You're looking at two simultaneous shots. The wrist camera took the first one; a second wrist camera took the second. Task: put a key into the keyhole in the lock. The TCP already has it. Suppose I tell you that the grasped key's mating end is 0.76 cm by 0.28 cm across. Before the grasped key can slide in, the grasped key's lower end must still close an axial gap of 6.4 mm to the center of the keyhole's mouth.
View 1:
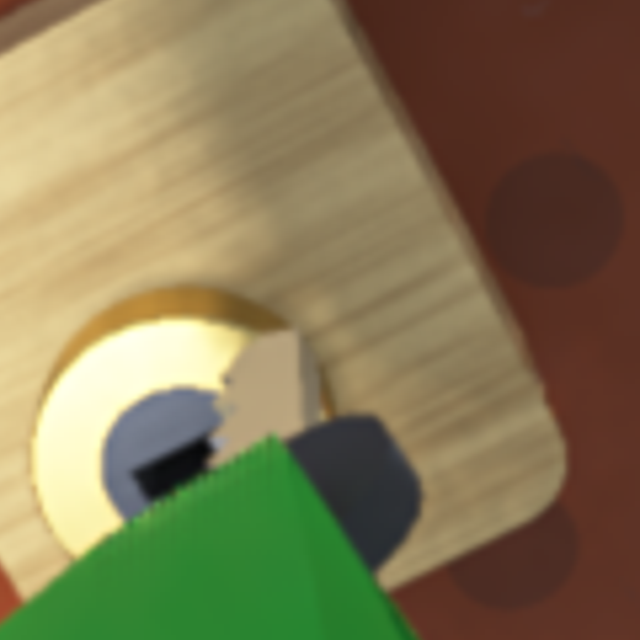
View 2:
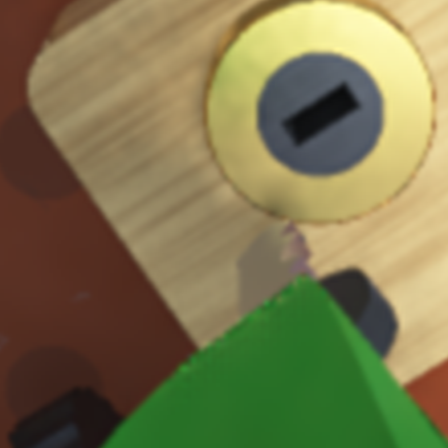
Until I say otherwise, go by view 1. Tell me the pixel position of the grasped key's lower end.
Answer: [262, 357]
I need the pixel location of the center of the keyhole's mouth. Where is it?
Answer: [184, 466]
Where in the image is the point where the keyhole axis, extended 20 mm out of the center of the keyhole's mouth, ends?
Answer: [176, 569]
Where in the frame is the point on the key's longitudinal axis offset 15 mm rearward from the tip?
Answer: [263, 427]
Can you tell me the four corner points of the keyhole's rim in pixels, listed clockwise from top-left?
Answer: [128, 471], [220, 425], [240, 460], [149, 505]
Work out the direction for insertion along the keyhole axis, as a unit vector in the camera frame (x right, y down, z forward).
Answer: [0.06, -0.22, 0.97]
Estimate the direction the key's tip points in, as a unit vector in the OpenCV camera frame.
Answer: [0.06, -0.22, 0.97]
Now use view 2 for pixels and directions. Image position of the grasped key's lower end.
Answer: [274, 239]
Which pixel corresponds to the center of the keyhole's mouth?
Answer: [320, 114]
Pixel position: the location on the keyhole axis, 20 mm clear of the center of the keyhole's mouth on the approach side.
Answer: [334, 164]
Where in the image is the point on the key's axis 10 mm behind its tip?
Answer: [277, 270]
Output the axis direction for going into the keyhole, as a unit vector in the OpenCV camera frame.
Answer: [0.00, -0.17, 0.98]
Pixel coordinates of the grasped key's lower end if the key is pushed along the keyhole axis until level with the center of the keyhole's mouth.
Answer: [271, 221]
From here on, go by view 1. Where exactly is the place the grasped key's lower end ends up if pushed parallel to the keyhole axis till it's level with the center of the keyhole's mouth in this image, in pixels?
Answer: [262, 330]
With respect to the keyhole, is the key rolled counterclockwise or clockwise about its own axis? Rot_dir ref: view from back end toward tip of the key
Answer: Counterclockwise
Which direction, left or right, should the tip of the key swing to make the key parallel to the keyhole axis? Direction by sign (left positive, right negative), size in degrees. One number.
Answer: 0
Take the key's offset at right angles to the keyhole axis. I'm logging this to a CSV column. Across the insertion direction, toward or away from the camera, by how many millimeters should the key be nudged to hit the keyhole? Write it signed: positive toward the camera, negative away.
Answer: -11.3
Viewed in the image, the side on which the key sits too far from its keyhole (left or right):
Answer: Right
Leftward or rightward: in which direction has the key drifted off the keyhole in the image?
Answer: Rightward
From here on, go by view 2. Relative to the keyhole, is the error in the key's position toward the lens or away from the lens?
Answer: Away from the lens
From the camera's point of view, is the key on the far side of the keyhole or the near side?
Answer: The far side
